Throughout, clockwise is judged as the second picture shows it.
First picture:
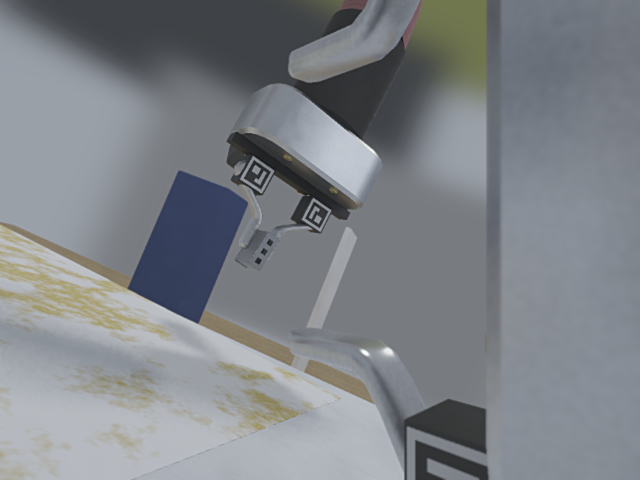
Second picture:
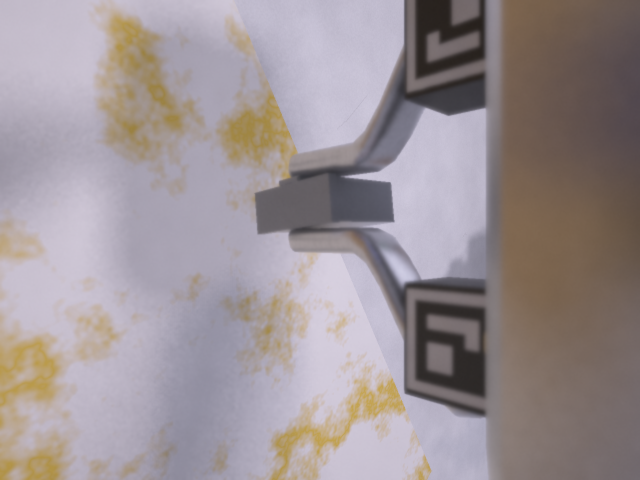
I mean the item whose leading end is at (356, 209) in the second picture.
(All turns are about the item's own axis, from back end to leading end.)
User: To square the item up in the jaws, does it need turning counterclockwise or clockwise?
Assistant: Clockwise
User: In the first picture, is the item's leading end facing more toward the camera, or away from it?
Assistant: Toward
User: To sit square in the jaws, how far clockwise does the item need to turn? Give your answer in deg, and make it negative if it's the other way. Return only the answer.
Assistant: +5
